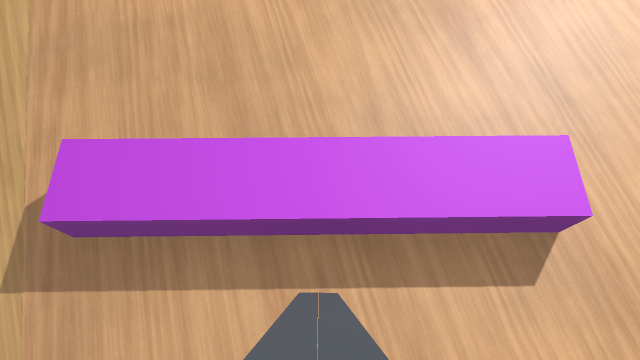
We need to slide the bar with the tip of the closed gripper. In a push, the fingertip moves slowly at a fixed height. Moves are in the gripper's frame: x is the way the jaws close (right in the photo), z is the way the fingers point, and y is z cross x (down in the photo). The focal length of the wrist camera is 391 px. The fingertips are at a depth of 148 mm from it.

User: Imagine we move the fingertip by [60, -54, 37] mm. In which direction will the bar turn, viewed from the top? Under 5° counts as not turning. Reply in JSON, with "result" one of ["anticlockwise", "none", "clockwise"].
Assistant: {"result": "anticlockwise"}
